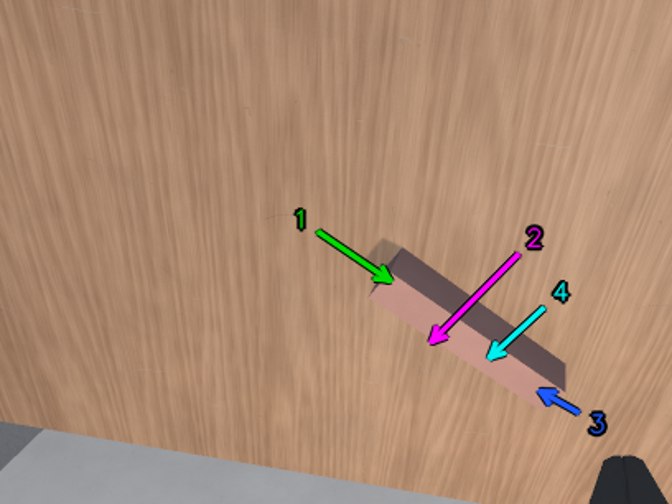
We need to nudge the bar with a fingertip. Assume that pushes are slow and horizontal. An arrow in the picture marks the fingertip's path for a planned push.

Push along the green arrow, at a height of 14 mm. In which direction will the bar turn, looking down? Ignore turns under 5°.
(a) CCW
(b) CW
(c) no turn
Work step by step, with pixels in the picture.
The push goes from (318, 232) to (389, 280).
In the picture, it goes mostly right.
The center of mass is at (476, 333).
The push's line passes through the center of mass.
Pushing right, through the center of mass, slides it with almost no turn.
Answer: c
